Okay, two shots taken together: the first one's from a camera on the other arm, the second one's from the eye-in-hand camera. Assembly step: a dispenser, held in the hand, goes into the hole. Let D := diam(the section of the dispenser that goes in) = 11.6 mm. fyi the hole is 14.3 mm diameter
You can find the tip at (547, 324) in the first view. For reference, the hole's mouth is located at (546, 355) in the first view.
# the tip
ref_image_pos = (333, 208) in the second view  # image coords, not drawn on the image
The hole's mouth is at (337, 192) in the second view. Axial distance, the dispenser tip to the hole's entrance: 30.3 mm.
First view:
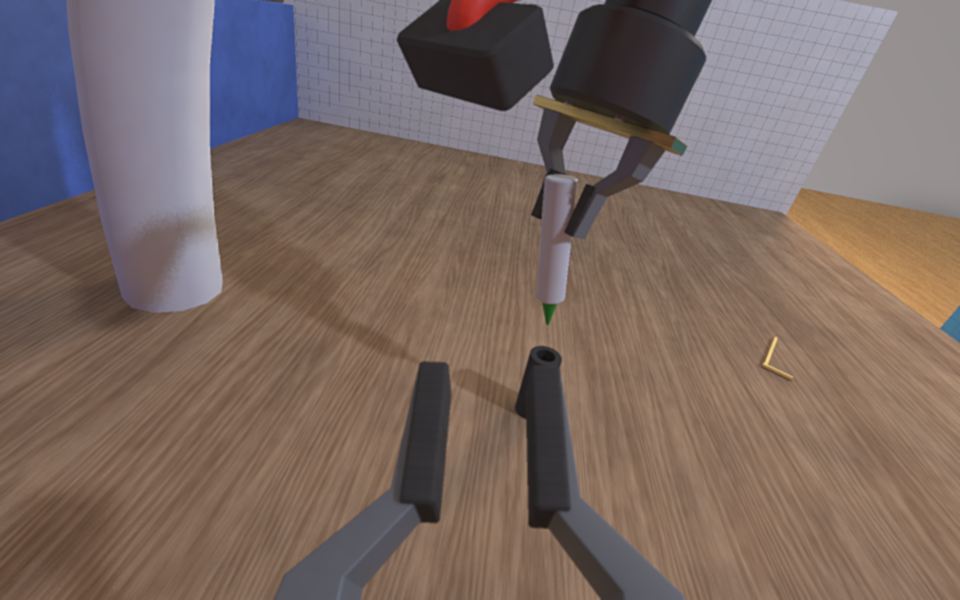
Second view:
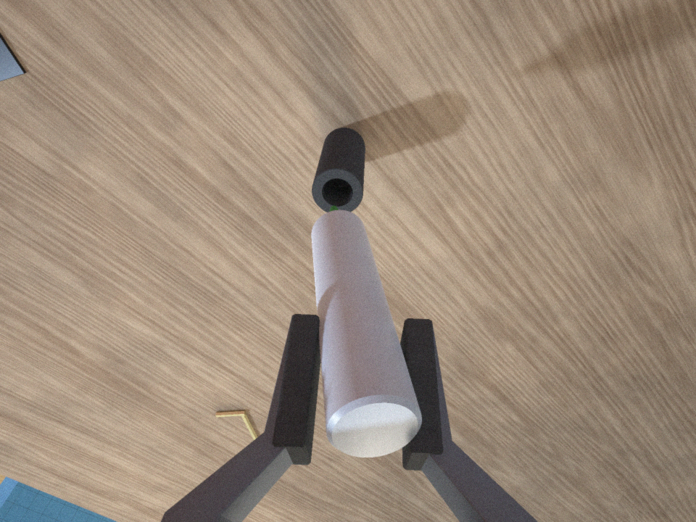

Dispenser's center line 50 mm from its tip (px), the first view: (554, 254)
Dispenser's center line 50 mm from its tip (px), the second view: (348, 285)
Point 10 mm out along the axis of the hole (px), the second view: (335, 203)
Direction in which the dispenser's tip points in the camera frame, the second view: [-0.12, -0.54, 0.84]
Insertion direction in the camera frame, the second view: [0.04, -0.58, 0.81]
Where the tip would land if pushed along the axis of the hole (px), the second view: (339, 175)
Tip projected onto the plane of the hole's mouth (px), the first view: (537, 358)
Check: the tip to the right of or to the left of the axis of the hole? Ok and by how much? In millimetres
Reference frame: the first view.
Left, 5.3 mm
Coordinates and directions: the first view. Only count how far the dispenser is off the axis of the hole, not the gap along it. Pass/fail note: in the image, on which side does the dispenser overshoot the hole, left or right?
Left
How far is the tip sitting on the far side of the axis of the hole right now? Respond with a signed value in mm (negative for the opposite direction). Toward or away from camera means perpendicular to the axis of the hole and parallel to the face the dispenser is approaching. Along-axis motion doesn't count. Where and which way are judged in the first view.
-7.0
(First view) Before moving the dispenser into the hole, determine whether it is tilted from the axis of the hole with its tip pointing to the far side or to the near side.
Near side
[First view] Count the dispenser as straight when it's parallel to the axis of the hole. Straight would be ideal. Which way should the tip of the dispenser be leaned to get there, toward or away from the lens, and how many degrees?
Away from the lens, 2°
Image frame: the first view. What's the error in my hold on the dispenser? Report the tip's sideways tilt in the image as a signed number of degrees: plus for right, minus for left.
10°
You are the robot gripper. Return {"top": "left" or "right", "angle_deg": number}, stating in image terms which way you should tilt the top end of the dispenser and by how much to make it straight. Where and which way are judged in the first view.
{"top": "right", "angle_deg": 10}
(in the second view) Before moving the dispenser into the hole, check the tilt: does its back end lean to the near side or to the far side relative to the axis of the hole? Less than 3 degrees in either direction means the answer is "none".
Near side
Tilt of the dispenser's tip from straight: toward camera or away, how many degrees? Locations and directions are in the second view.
Away, 5°
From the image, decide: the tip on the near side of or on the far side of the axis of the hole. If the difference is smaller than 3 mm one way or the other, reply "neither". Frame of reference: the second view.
Near side
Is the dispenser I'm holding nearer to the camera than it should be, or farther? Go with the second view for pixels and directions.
It's nearer than it should be.
